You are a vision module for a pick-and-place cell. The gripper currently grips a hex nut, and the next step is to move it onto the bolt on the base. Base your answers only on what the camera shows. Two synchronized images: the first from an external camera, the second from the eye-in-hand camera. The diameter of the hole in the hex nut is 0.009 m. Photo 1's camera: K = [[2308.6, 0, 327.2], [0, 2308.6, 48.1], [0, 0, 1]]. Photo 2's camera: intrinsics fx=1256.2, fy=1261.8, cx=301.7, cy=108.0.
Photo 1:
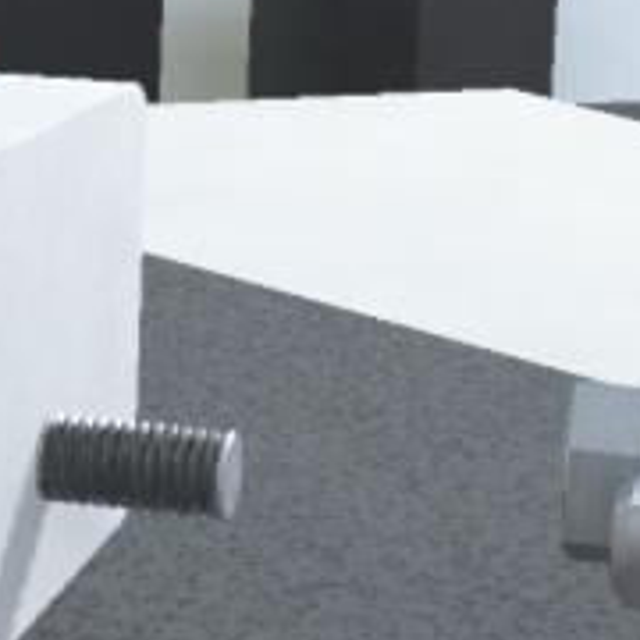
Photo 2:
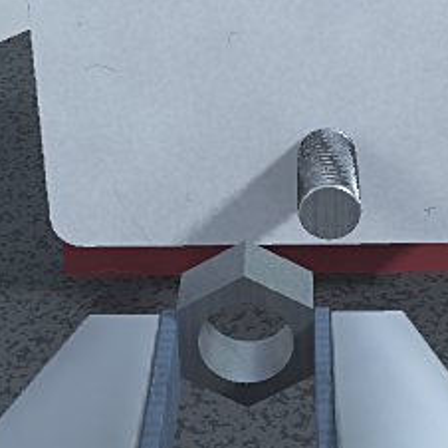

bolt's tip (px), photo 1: x=232, y=475
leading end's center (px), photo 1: x=569, y=470
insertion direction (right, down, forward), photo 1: [-0.98, -0.07, 0.19]
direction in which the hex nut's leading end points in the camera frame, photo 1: [-0.98, -0.07, 0.19]
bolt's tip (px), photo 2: x=329, y=213
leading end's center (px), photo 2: x=248, y=303
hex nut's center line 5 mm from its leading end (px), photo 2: x=246, y=332
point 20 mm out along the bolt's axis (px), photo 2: x=334, y=303
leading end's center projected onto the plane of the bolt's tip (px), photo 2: x=256, y=167
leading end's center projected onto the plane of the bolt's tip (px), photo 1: x=210, y=433
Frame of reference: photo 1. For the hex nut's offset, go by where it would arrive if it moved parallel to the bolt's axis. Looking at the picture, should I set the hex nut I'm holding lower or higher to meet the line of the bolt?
lower
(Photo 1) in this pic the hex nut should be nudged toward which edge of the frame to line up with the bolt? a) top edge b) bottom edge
b
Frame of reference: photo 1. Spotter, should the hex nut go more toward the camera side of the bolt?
No
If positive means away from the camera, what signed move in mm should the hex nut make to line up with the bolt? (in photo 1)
+10.3 mm
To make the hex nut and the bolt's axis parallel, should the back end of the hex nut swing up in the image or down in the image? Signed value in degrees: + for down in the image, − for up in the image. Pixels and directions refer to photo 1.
0
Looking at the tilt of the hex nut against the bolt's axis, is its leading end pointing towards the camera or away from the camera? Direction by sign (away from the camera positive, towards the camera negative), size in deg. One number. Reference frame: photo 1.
0
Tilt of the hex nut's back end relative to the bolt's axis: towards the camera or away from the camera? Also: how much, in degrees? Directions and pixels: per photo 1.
0 degrees
